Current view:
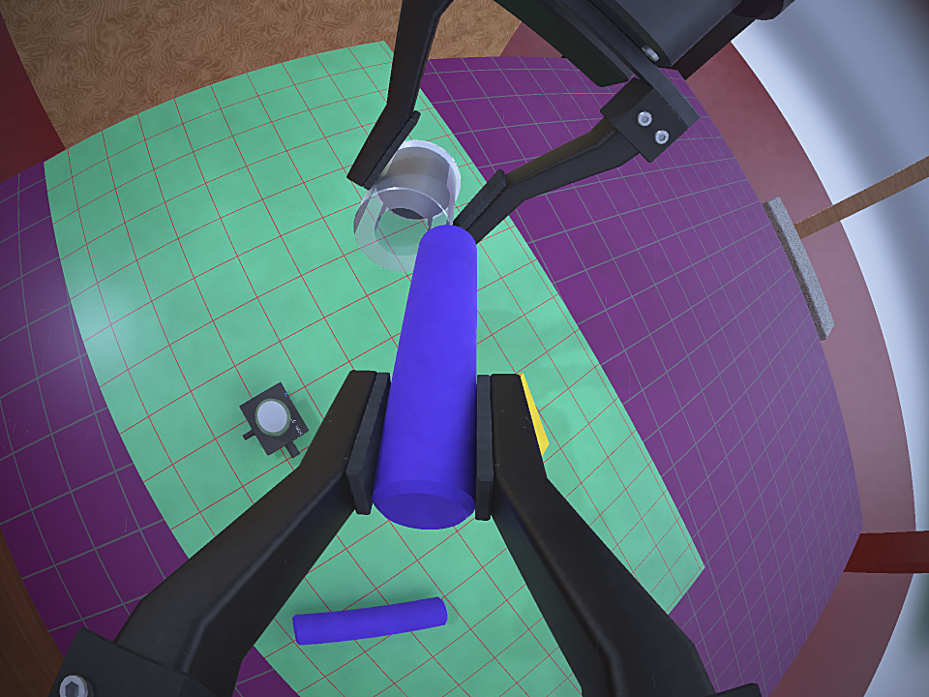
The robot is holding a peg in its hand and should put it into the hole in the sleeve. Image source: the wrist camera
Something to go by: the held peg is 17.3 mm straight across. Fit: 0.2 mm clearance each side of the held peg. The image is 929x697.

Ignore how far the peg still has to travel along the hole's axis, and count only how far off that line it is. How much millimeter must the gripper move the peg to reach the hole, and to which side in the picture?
15 mm to the left
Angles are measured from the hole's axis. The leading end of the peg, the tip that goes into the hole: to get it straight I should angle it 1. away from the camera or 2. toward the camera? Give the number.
2
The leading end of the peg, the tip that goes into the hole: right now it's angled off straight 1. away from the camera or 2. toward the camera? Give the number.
1
